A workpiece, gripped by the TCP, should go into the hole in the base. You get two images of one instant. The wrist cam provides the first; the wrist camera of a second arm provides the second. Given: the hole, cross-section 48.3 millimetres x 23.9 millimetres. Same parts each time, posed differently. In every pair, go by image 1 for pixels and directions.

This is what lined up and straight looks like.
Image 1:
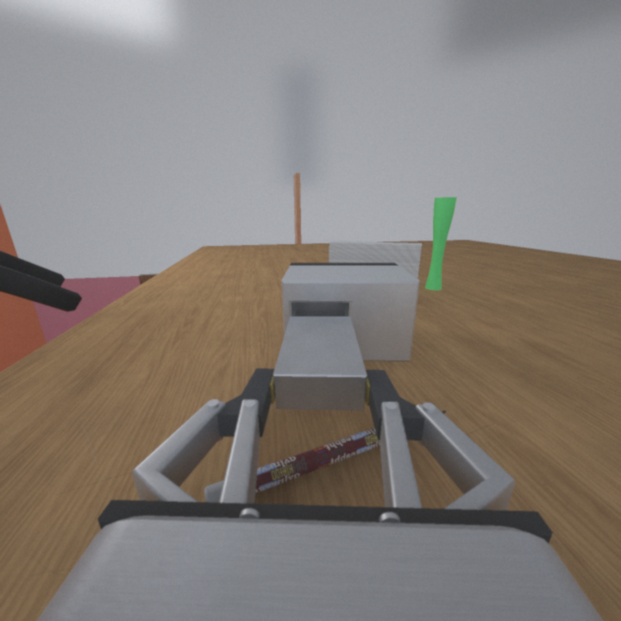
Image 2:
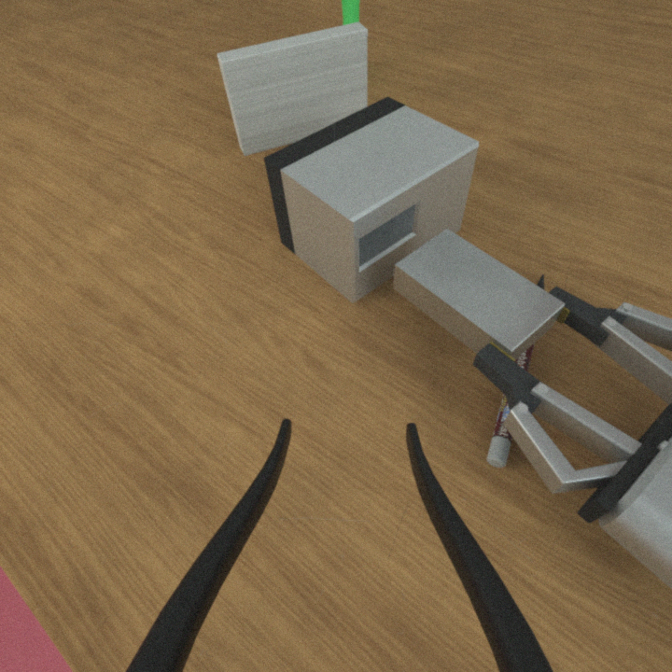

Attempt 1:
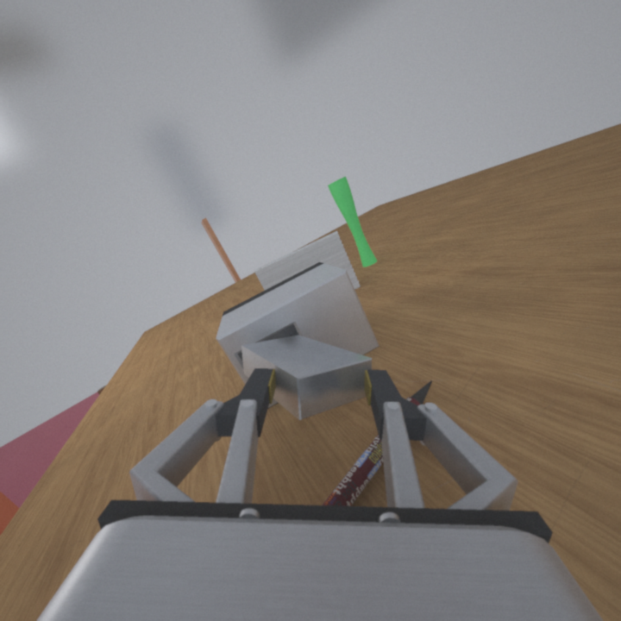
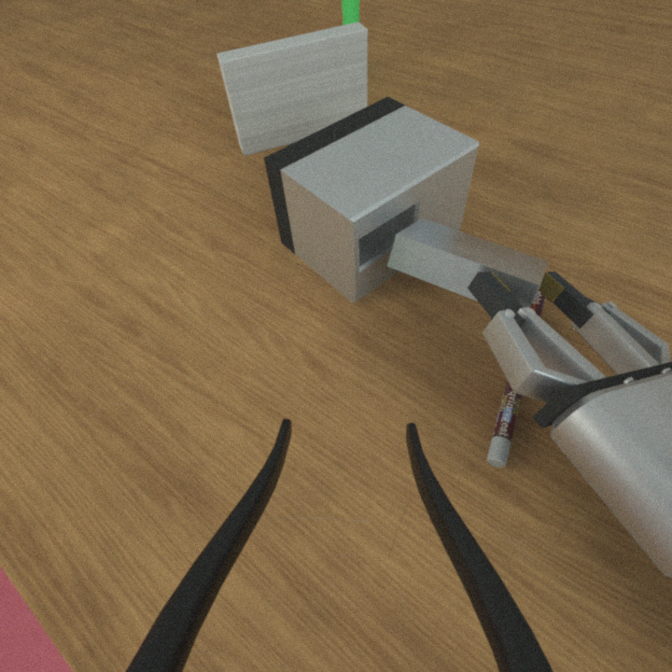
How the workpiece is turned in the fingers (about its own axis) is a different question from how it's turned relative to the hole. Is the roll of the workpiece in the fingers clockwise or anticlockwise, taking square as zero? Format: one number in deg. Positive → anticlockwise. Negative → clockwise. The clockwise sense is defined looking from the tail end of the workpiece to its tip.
4.1
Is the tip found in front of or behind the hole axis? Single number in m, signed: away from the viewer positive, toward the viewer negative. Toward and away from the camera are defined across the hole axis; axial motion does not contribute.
-0.0045
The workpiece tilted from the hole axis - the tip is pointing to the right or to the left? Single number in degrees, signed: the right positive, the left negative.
-19.5
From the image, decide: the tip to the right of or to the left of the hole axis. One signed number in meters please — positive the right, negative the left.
-0.0009
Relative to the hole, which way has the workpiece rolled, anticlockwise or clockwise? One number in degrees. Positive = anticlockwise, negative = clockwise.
-25.0

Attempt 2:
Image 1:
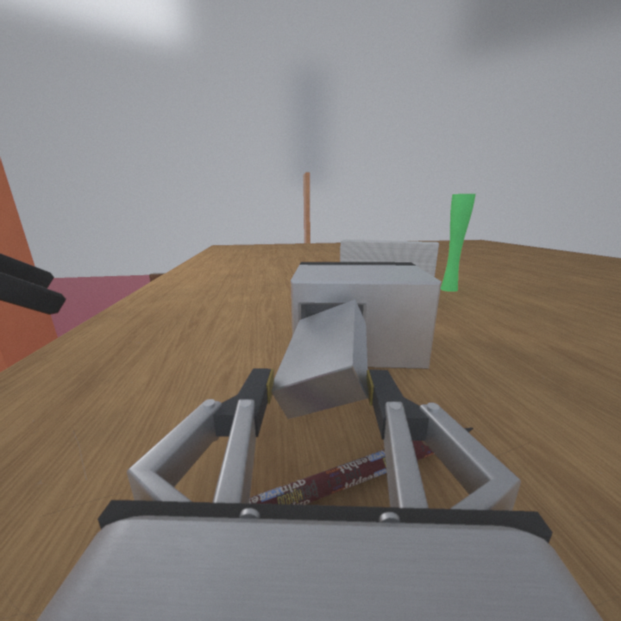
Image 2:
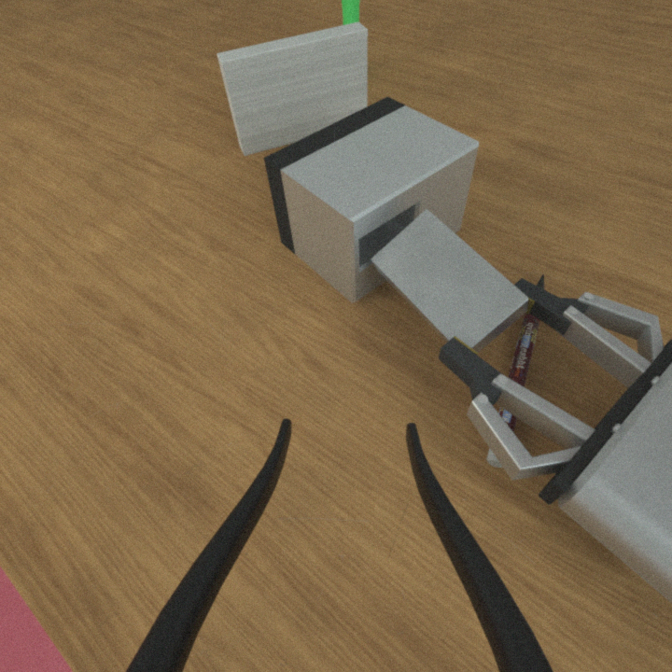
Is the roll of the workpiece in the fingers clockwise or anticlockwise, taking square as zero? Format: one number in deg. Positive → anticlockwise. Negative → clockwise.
25.3
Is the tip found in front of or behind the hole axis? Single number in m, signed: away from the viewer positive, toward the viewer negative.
-0.0028
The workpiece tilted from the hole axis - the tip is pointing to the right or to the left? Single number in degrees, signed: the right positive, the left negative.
5.5
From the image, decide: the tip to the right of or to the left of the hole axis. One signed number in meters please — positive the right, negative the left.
0.0003
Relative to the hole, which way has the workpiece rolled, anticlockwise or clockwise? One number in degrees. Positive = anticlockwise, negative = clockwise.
24.9

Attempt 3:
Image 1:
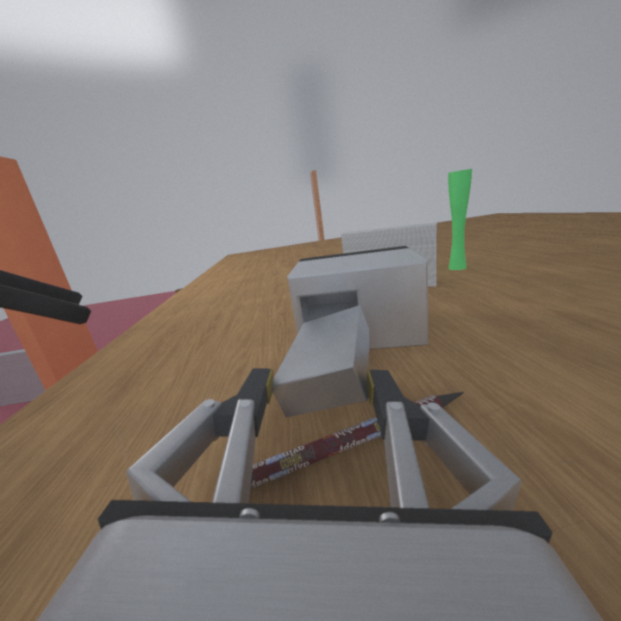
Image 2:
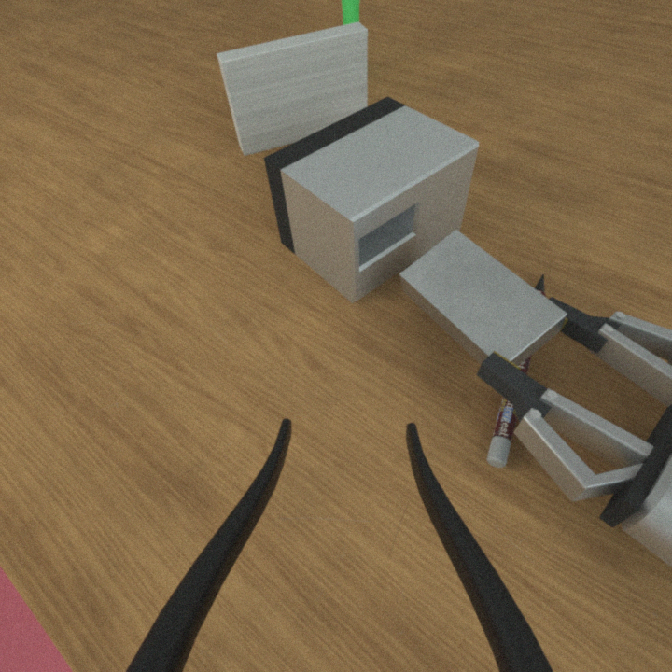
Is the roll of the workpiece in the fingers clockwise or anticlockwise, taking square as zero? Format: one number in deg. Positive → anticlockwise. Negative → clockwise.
22.5
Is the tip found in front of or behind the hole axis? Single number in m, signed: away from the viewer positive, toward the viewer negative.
0.0030
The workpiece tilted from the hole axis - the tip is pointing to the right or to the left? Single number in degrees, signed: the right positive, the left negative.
5.1
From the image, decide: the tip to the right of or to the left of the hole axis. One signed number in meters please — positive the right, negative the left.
0.0063
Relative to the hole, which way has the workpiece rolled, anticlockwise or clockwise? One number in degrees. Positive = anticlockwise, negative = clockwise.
14.6
